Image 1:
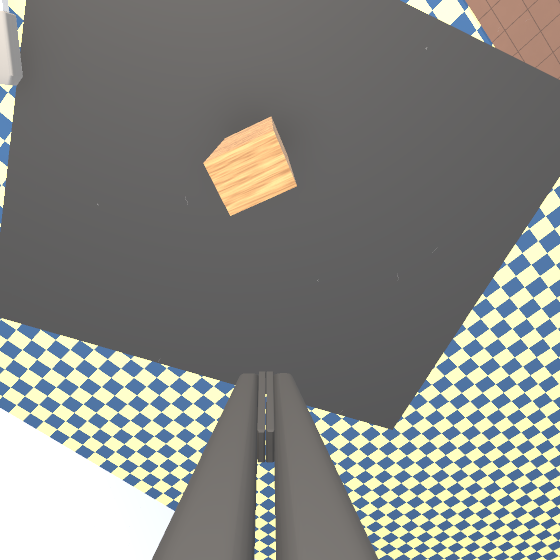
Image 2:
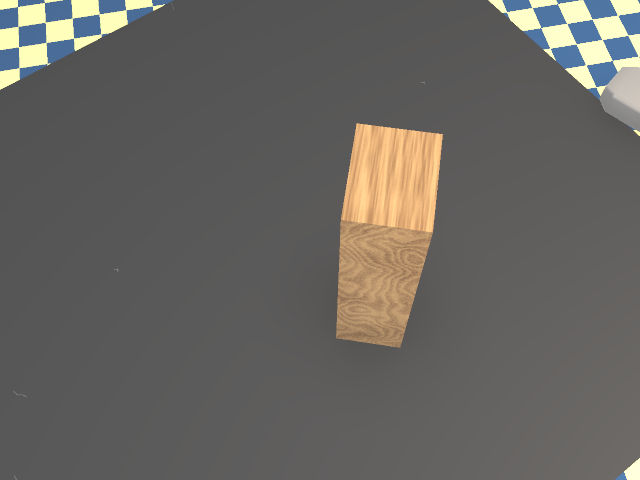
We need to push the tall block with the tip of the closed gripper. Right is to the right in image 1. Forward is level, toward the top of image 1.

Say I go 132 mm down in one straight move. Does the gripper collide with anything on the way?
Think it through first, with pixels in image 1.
Path of the gripper's tip: (266, 385) to (266, 246)
Height above the table: 199 mm to 67 mm
Nothing is in the way.
Answer: No.
